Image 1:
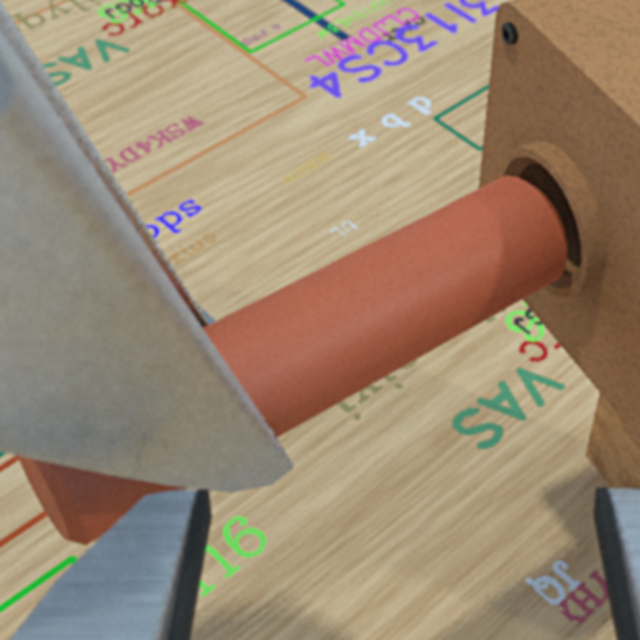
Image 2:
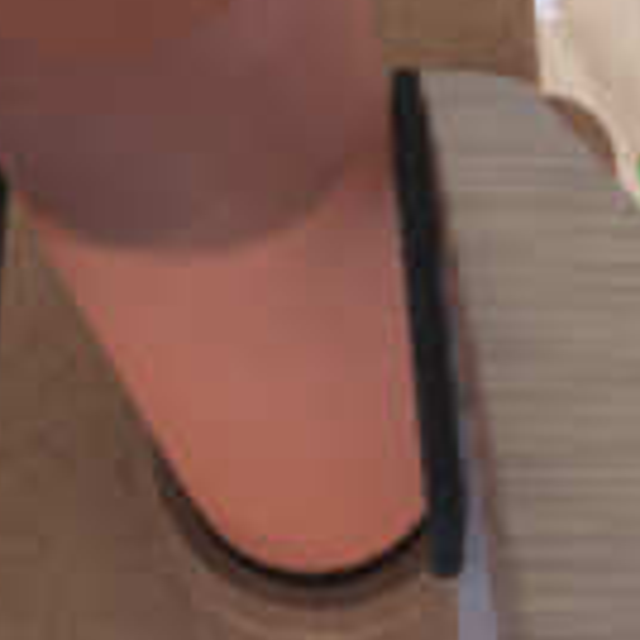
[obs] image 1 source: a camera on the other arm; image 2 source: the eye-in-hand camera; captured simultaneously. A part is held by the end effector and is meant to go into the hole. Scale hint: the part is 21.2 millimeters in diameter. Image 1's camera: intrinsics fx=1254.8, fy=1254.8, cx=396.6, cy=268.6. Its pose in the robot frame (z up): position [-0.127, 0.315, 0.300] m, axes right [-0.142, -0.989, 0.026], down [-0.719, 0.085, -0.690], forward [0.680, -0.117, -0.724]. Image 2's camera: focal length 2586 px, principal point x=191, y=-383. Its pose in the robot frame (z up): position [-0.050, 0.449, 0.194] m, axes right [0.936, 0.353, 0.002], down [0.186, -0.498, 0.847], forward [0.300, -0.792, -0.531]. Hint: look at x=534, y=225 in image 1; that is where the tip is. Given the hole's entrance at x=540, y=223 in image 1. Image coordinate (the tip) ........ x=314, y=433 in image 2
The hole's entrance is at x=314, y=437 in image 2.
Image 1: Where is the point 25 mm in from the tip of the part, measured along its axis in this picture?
x=426, y=283
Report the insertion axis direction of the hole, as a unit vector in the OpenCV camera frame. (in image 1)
[0.87, -0.34, 0.35]
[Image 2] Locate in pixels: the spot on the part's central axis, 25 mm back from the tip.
x=279, y=340
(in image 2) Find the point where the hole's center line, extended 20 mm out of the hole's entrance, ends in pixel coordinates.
x=324, y=363
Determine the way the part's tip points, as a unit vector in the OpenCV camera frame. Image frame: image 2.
[0.14, 0.52, 0.84]
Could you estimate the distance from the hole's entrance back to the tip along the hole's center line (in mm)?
1
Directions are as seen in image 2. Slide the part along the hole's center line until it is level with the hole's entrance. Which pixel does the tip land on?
x=314, y=438
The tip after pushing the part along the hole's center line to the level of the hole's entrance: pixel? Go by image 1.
x=540, y=223
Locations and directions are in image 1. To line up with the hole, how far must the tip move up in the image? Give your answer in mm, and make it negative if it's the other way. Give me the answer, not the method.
0
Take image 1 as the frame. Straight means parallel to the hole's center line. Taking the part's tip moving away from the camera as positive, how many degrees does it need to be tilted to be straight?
-5°
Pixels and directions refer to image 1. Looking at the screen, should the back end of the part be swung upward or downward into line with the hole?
upward
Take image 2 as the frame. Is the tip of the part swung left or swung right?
It's swung right.
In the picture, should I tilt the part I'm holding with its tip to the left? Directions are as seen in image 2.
Yes
